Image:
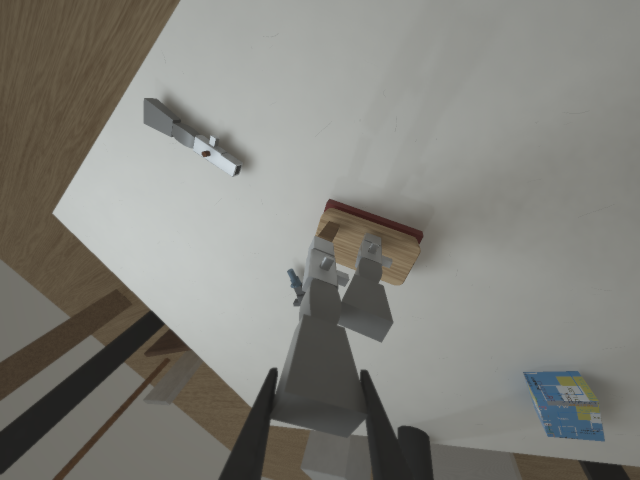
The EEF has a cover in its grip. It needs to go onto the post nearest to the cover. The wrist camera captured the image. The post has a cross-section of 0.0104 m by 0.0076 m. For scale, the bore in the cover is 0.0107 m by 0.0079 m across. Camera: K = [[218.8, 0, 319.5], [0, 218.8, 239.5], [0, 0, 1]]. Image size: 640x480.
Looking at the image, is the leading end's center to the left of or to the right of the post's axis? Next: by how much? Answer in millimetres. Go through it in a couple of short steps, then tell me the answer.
Leading end at (320, 246), post at (323, 242)
Gap along the axis ≈ 11.0 mm
Pushed straight on, it lands at (324, 240)
Its miss has a component of 1.3 px to the right
Scale that way ≈ 1.32 px/mm
Offset = 1.3 / 1.32 = 1.0 mm
=> 1.0 mm right

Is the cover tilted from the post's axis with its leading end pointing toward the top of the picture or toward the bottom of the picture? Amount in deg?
3° up

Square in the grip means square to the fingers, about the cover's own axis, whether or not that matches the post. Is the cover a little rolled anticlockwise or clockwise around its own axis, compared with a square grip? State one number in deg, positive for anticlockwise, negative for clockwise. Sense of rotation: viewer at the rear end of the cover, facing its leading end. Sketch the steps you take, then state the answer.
Across its leading end, its midline runs from (311, 242) to (330, 249)
Square in the fingers, that would run from (310, 246) to (331, 246)
So it's rolled about 23° clockwise
=> -23

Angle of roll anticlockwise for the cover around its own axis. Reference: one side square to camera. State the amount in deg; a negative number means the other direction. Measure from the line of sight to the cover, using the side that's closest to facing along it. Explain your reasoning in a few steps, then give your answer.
Across its leading end, its midline runs from (311, 242) to (330, 249)
Square to the camera, that would run from (310, 246) to (331, 246)
So it's rolled about 23° clockwise
=> -23

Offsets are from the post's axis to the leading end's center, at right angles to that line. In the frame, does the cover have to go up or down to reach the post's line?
It has to go down in the frame.

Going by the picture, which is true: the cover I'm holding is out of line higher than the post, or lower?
higher

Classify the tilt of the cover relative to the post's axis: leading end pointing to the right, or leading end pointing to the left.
Left

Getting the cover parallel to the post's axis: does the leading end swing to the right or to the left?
Right
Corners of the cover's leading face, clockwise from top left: (314, 235), (333, 243), (326, 256), (308, 249)
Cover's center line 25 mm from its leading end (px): (320, 265)
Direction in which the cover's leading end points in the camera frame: [0.01, -0.43, 0.90]
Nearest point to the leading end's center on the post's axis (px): (319, 247)
